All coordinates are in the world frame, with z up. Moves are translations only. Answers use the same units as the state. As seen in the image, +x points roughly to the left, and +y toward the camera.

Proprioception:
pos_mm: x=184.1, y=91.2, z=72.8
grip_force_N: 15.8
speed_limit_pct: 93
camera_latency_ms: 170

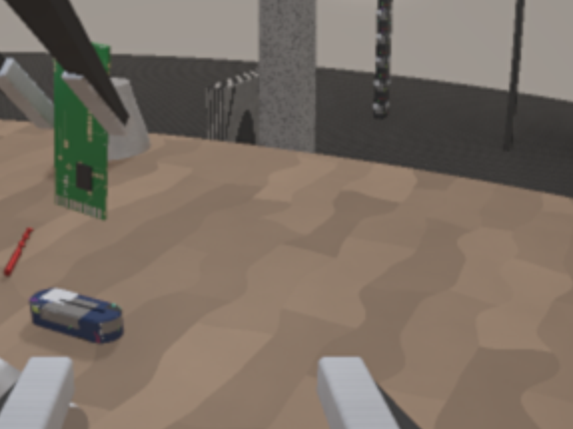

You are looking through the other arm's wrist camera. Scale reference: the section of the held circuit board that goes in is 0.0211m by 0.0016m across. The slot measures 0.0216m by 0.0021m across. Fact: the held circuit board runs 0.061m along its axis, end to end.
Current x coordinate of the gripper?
184.1

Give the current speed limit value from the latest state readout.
93%
